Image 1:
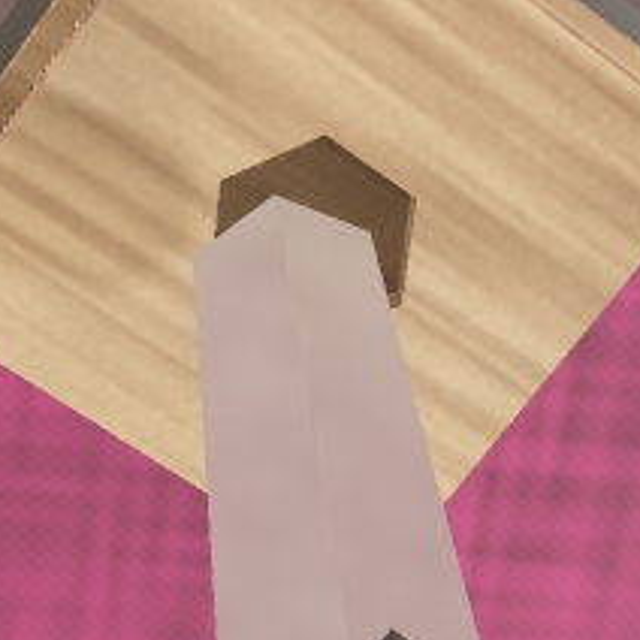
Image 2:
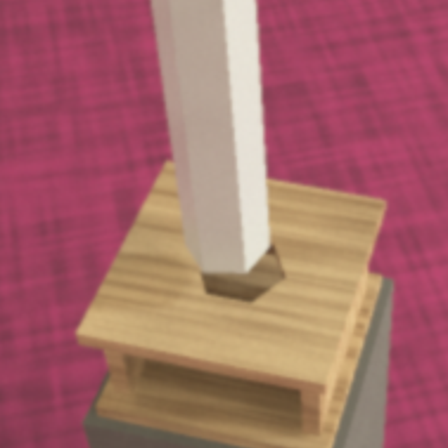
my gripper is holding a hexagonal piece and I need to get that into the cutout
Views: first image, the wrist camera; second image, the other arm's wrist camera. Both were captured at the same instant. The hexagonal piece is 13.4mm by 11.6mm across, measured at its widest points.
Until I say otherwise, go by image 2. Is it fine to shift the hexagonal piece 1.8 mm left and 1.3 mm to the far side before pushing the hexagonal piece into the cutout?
Not yet. That move goes the wrong way. Turn the hexagonal piece 13.5 deg clockwise, as seen from its back end. Move the hexagonal piece 1.8 mm right and 1.3 mm to the far side. Then slide it straight in.
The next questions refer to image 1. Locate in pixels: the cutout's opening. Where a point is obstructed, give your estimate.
(312, 243)
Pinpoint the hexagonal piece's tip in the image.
(287, 289)
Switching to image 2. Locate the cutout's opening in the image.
(241, 269)
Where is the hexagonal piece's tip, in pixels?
(227, 247)
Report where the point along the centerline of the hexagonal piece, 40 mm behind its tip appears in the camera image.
(207, 45)
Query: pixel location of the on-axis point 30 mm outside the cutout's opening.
(229, 132)
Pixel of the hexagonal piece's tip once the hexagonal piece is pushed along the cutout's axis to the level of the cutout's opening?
(230, 275)
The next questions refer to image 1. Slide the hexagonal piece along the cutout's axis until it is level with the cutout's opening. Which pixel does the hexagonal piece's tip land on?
(281, 254)
